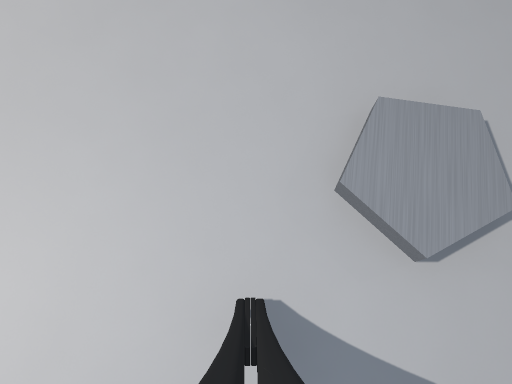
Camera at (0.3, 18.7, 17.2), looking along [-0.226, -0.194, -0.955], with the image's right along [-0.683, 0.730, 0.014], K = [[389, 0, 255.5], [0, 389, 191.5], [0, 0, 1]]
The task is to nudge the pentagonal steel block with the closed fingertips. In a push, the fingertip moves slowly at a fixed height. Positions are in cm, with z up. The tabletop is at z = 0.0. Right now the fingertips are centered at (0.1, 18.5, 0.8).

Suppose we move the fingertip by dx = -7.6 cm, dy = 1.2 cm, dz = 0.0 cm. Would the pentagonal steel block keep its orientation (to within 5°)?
Yes.
